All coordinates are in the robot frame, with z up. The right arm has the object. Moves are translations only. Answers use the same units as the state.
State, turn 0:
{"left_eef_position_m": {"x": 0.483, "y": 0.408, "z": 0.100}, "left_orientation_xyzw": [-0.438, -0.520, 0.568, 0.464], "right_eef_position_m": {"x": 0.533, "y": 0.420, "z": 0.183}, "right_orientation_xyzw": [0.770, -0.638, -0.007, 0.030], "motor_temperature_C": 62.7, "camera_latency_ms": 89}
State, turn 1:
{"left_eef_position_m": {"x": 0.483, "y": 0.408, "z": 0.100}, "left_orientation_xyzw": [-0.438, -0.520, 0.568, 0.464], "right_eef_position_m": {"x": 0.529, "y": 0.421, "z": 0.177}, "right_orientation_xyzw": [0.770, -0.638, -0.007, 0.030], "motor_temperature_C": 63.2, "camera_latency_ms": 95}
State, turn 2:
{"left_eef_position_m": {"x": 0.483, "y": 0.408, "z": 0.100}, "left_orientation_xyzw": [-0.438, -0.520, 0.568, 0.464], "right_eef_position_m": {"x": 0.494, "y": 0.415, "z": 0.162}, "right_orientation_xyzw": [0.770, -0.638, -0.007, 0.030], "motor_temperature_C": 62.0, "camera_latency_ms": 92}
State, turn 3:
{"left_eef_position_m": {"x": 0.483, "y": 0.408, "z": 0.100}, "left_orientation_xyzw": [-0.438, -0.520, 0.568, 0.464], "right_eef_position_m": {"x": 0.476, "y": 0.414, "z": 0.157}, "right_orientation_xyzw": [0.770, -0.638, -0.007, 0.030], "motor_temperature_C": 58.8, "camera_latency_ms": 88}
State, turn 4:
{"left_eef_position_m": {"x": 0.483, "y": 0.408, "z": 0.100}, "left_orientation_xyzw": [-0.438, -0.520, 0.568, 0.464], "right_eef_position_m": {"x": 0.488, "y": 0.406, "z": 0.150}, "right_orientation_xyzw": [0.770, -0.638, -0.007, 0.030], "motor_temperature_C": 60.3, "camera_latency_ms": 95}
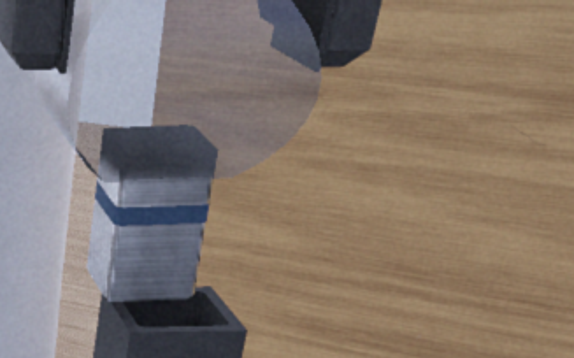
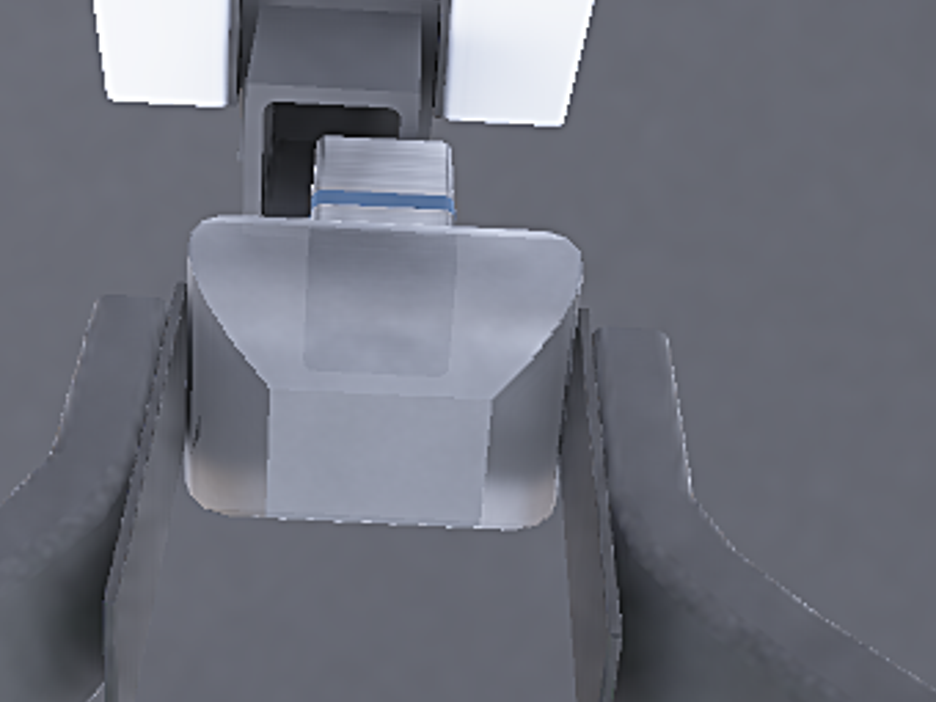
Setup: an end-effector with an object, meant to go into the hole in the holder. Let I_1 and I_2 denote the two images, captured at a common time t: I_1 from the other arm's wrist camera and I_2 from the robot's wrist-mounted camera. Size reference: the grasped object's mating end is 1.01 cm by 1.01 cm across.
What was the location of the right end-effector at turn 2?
{"x": 0.494, "y": 0.415, "z": 0.162}
